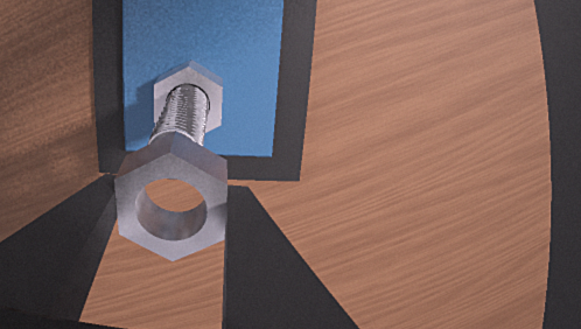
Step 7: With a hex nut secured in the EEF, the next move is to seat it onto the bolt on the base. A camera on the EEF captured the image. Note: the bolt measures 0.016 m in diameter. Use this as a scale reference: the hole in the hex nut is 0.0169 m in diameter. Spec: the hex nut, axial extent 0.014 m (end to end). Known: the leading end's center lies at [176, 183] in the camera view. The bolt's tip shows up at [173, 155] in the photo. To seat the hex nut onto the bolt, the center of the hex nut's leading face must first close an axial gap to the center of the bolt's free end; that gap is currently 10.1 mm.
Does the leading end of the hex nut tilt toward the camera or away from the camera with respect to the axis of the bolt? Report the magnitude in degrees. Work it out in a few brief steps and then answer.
If it were straight, the hex nut would be seen about 28° from end-on
It's seen about 28° from end-on
Its tail end leans 28 - 28 = 0°
=> 0°

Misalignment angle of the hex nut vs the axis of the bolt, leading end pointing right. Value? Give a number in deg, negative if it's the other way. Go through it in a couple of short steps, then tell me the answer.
Leading end at [176, 183]
10 mm back along its center line: [172, 203]
If it were straight, that would be at [171, 203]
The difference has a component of 0.6 px right
At about 4.21 px/mm, that's 0.6 / 4.21 = 0.1 mm
Its tail end leans asin(0.1 / 10) = 1° that way, so its leading end points left
=> -1

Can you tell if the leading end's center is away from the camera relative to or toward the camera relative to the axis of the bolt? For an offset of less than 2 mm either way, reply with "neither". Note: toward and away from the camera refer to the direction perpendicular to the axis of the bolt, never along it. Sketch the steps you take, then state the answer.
Leading end at [176, 183], bolt at [173, 155]
Gap along the axis ≈ 10.1 mm
Pushed straight on, it lands at [179, 167]
Its miss has a component of 9.1 px away from the camera
Scale that way ≈ 3.24 px/mm
Offset = 9.1 / 3.24 = 2.8 mm
=> Away
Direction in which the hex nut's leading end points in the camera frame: [-0.05, -0.30, 0.95]
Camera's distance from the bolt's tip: 12.3 cm
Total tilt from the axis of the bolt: 1°
